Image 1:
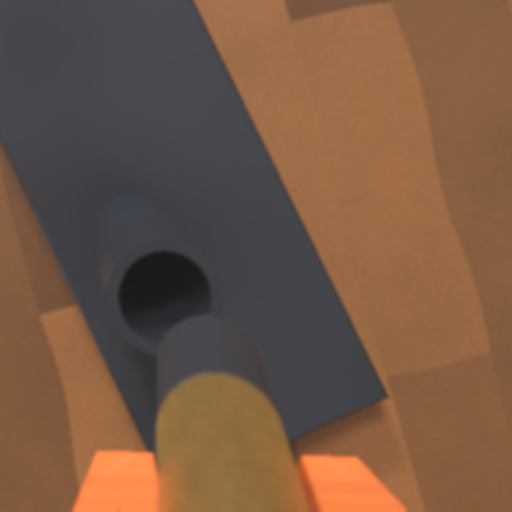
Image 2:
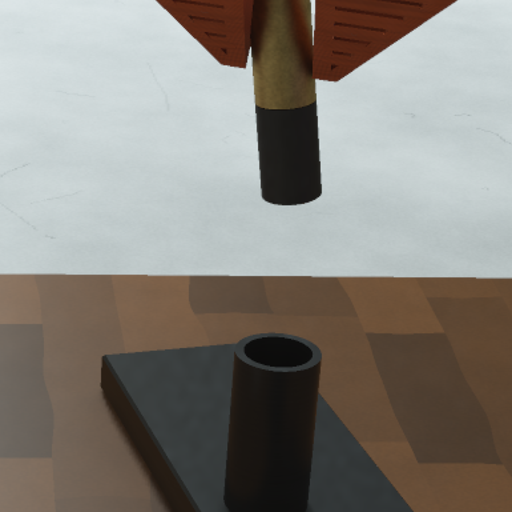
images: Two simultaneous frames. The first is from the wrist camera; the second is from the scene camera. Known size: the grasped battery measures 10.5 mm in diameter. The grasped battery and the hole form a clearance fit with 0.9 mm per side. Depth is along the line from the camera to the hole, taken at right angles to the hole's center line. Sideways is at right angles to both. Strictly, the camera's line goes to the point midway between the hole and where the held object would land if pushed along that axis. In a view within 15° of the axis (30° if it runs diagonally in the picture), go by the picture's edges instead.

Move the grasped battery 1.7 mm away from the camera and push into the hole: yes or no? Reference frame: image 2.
No. That move goes the wrong way. Swing the grasped battery's rear end 8.1° right, pivoting on its tip. Move the grasped battery 1.7 mm toward the camera. Then push it straight in.

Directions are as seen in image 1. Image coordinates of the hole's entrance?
[165, 297]

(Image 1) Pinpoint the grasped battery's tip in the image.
[208, 366]

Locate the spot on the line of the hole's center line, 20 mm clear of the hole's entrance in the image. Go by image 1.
[192, 350]

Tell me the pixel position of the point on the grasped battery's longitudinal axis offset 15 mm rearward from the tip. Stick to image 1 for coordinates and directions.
[217, 425]

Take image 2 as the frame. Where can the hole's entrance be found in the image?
[278, 351]

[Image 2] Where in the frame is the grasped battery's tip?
[291, 196]

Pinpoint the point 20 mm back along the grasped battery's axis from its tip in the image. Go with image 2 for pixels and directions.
[284, 85]

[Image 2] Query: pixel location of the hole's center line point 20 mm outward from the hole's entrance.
[286, 249]

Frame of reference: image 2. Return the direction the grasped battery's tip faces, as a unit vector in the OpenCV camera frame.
[0.08, 0.92, 0.38]

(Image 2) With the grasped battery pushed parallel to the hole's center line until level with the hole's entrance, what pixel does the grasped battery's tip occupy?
[279, 347]

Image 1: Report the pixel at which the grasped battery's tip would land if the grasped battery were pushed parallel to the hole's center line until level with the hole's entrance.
[164, 284]

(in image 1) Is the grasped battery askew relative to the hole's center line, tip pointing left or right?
right

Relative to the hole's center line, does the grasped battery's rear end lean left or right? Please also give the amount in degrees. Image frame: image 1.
6.7° left
